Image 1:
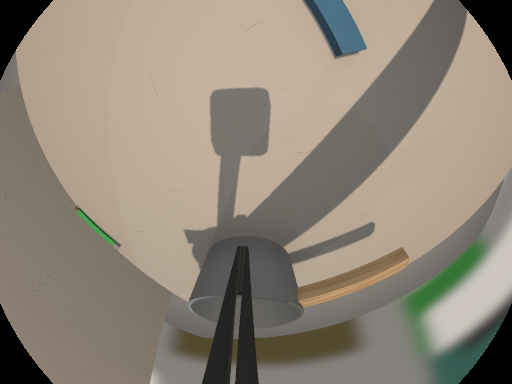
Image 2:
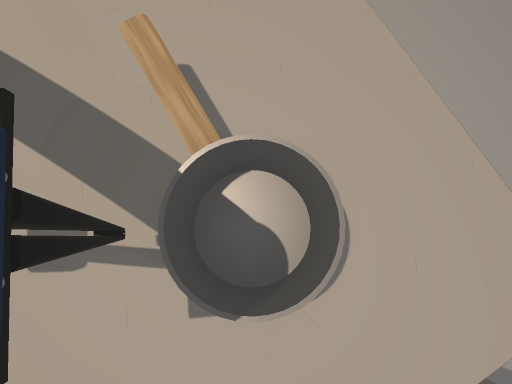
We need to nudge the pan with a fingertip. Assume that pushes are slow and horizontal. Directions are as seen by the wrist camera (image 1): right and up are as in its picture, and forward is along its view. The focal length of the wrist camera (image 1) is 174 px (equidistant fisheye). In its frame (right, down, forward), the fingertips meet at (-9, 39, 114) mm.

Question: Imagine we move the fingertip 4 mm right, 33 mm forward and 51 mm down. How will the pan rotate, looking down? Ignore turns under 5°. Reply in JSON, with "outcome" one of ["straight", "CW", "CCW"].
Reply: {"outcome": "straight"}

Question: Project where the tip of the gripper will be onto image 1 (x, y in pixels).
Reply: (250, 287)

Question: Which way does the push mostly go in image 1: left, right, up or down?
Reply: down

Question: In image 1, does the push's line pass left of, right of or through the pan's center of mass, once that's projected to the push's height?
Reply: Through it
